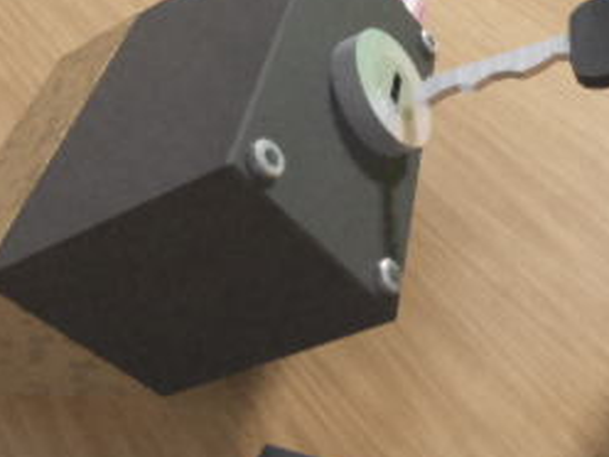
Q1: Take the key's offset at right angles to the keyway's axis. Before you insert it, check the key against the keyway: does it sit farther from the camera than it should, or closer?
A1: Farther

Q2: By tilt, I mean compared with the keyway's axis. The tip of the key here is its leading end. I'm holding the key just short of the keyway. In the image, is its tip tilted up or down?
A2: Up

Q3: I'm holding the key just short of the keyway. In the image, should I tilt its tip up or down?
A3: Down

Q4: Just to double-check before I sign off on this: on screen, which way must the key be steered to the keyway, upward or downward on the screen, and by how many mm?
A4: Upward, 3.3 mm

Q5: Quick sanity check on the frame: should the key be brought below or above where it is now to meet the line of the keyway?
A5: Above

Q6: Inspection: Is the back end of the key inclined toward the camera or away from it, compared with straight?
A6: The back end is inclined 5° away from the camera.

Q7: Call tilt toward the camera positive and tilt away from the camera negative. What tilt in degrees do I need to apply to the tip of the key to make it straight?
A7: -5°

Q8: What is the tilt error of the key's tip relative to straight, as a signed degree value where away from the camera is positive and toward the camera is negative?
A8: -5°
